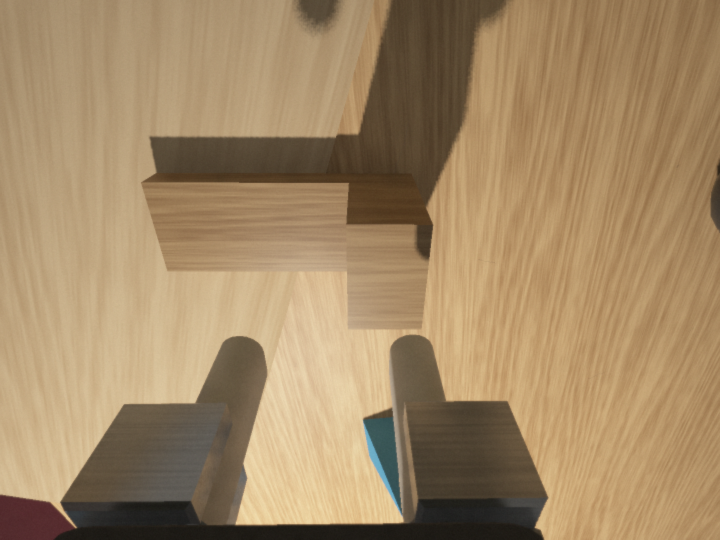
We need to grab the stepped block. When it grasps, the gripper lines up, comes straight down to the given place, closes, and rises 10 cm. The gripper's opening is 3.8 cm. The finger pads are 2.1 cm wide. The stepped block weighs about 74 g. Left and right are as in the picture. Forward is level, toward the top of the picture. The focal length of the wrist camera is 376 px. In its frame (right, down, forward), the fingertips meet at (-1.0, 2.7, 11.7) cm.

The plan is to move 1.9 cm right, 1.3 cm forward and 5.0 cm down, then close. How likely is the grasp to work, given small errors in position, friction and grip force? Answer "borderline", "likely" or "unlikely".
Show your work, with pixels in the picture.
Open fingertips: (334, 246) and (427, 245)
Their height above the table: 3.1 cm
Way in: clear.
The fingers overlap it by 2.6 cm from their tips.
Width at the pads: 2.7 cm
Once gripped, the pads press on it head-on.
Weight: about 74 g
Center of mass: (324, 235), 2.6 cm horizontally from the middle of where it's gripped
The pads can hold that.
Answer: likely
